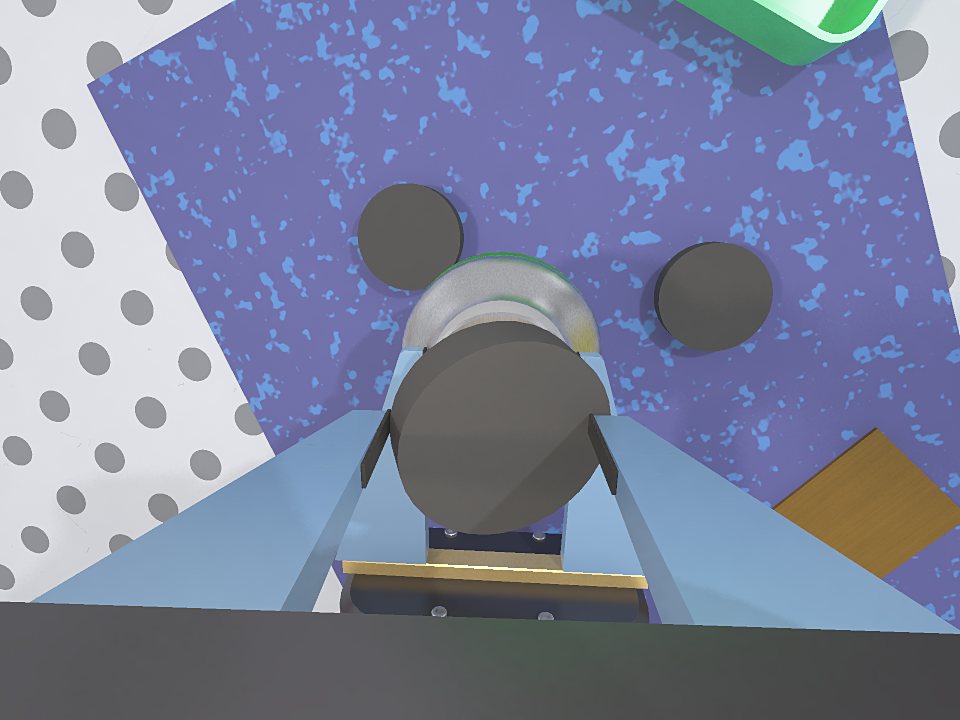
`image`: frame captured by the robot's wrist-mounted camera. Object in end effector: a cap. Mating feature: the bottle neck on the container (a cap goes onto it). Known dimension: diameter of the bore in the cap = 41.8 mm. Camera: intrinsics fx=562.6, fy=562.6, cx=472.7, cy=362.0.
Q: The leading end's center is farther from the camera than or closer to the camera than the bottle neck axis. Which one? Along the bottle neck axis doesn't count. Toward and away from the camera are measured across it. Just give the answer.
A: Closer

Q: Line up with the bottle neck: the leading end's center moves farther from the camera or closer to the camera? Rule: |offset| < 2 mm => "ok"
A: Farther

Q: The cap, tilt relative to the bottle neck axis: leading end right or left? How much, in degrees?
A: Left, 19°

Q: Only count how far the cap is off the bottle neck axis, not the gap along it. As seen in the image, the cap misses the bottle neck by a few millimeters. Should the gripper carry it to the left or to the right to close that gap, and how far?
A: To the right, 1.5 mm

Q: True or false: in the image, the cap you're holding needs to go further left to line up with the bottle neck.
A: False

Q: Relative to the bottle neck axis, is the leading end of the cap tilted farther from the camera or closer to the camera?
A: Closer

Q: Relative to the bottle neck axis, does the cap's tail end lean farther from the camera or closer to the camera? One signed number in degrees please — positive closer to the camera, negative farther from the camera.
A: -9
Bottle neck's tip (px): (499, 389)
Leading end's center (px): (492, 417)
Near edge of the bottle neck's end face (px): (503, 315)
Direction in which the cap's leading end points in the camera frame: [-0.27, -0.41, 0.87]
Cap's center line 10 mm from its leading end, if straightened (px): (491, 435)
